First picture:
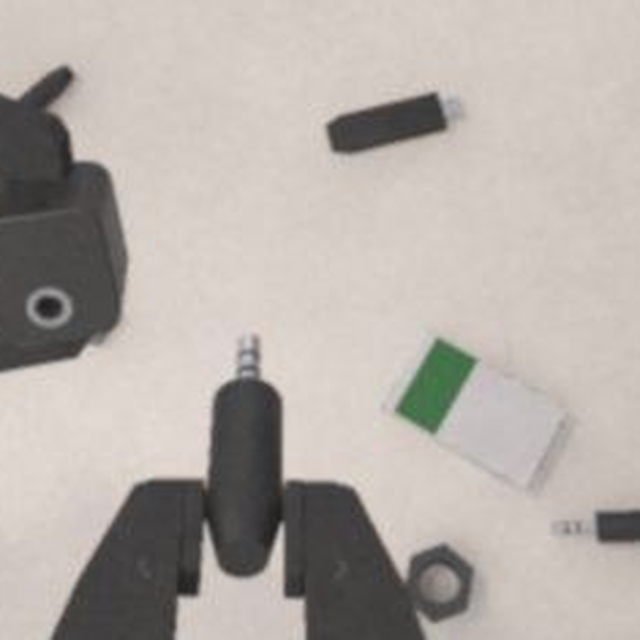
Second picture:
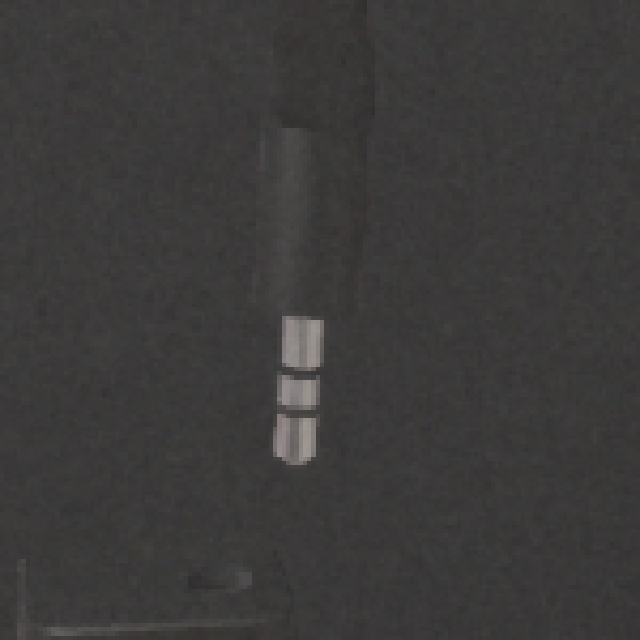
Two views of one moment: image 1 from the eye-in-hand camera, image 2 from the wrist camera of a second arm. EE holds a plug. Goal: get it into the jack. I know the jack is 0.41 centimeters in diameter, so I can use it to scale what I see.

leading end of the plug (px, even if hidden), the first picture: x=249, y=341
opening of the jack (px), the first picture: x=49, y=307
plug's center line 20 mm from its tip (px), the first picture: x=246, y=435
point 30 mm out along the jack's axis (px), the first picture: x=19, y=436
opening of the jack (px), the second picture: x=211, y=580
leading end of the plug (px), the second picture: x=294, y=458
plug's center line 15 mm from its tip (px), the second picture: x=306, y=291
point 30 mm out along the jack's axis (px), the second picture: x=204, y=185
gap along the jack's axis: 0.3 mm
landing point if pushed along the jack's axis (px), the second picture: x=294, y=461
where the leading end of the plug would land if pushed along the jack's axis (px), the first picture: x=249, y=340
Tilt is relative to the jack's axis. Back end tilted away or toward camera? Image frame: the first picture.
away
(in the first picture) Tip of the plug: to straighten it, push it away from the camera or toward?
Away
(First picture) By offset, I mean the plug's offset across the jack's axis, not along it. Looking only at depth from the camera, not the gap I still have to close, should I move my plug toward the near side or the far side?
Toward the near side.
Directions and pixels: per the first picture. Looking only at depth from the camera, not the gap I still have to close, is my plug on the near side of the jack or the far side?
It's on the far side.
